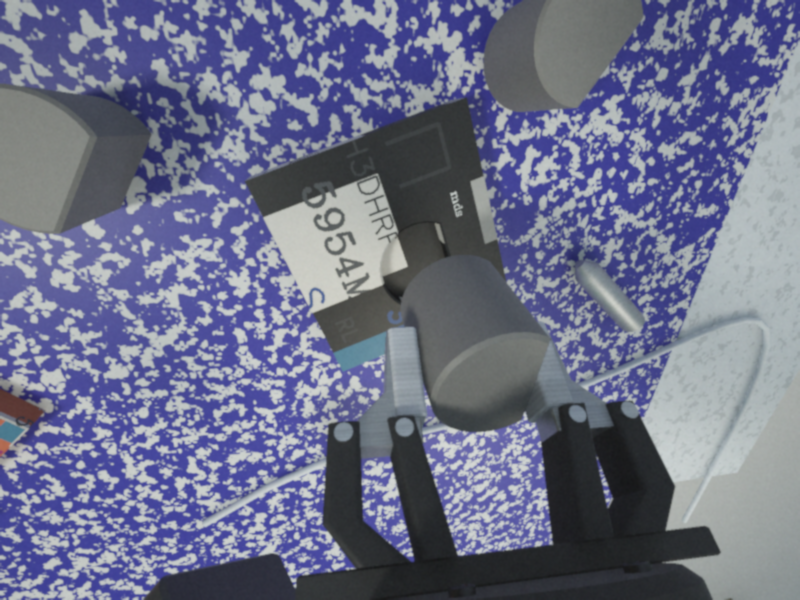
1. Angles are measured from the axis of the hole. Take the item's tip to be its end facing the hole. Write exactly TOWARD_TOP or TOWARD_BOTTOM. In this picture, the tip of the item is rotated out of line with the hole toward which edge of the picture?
TOWARD_TOP

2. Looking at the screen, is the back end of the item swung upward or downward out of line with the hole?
downward

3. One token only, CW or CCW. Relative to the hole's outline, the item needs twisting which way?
CCW
